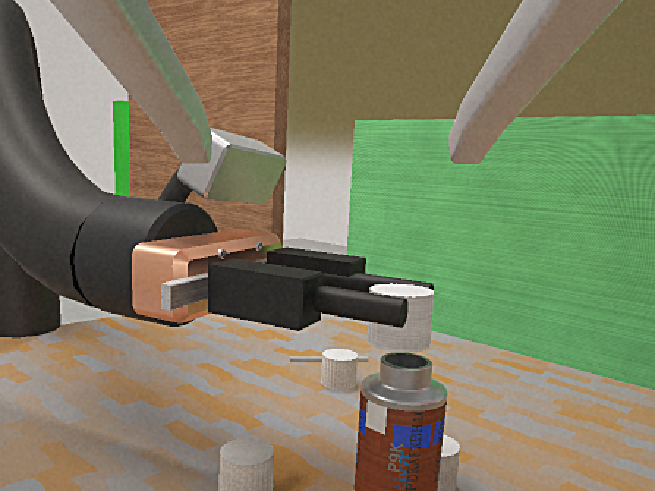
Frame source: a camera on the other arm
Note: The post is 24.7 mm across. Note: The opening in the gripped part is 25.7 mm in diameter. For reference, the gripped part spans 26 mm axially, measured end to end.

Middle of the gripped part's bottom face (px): (398, 343)
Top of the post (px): (406, 360)
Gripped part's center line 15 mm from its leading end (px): (400, 312)
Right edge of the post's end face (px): (431, 362)
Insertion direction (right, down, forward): [-0.05, 0.97, 0.22]
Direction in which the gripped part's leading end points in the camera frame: [-0.03, 0.98, 0.20]
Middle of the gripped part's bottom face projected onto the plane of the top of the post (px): (397, 358)
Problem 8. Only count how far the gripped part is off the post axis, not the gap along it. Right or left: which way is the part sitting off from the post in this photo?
left
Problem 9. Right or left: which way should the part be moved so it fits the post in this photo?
right
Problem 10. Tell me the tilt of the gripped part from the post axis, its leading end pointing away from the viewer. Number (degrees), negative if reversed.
-1
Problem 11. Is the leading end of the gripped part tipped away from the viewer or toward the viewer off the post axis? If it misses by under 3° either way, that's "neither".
neither
